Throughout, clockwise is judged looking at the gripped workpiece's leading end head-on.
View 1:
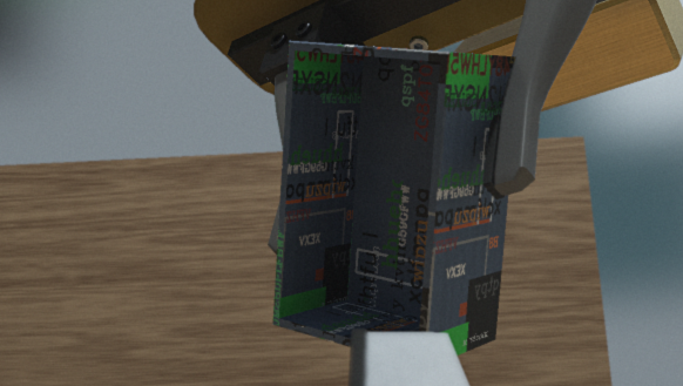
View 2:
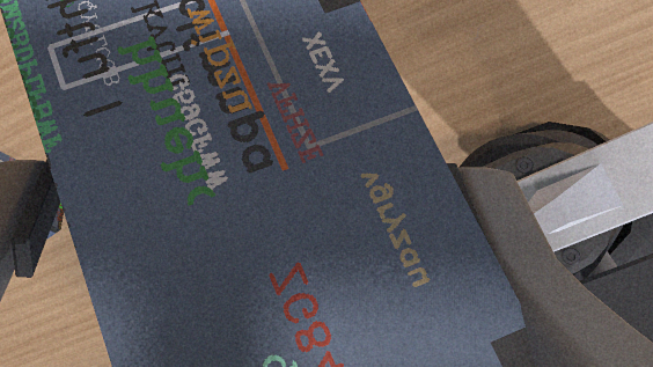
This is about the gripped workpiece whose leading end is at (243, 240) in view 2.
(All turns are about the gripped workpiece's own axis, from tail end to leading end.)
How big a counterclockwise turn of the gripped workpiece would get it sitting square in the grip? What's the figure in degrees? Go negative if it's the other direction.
+23
